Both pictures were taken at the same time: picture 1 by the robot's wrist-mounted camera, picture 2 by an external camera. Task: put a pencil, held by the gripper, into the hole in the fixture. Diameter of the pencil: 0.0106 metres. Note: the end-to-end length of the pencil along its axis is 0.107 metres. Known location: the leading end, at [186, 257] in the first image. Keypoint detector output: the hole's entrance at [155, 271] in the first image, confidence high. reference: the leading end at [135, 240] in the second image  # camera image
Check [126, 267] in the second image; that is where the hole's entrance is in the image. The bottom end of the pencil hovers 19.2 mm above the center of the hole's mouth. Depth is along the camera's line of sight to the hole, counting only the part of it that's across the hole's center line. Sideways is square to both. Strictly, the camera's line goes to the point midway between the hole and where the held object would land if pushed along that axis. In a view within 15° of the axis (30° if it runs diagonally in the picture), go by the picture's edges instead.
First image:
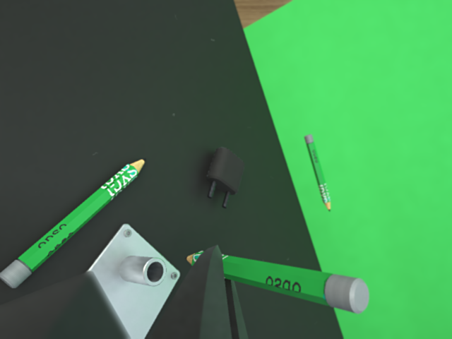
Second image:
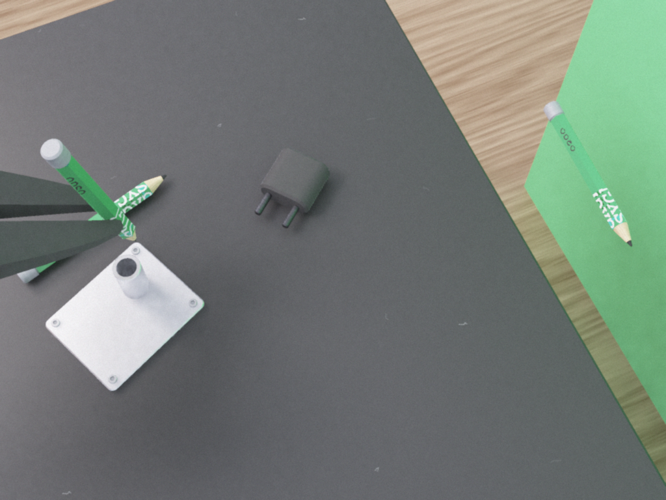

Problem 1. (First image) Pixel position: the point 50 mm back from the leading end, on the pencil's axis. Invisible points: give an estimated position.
[242, 270]
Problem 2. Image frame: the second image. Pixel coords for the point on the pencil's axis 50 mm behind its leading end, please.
[100, 202]
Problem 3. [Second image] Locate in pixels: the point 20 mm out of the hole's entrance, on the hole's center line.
[119, 252]
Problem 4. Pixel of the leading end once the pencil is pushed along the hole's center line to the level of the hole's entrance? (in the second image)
[142, 254]
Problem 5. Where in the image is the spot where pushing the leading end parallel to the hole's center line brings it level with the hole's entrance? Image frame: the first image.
[166, 256]
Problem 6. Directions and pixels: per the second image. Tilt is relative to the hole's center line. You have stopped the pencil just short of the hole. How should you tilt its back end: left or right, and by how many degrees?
Right, 9°
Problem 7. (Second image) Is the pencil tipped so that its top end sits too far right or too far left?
left
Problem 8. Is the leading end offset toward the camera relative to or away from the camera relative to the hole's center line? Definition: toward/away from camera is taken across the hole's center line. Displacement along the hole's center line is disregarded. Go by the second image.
away
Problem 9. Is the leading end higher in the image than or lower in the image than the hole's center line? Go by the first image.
higher
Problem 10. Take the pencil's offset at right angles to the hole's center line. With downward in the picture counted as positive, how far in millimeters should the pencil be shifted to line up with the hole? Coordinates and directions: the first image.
+9.5 mm
